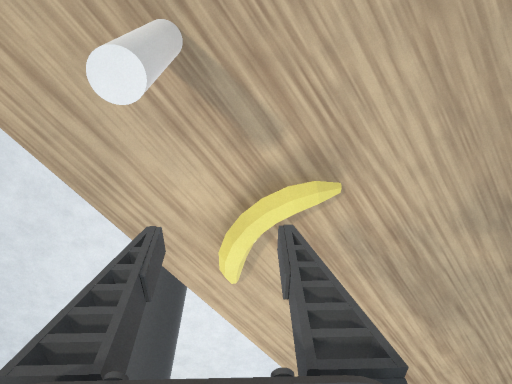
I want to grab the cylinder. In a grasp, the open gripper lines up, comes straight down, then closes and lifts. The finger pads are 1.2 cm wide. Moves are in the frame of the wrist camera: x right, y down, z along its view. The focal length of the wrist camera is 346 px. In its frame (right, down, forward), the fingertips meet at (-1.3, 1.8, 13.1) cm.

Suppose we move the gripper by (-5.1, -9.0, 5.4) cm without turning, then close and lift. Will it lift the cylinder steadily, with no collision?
Yes
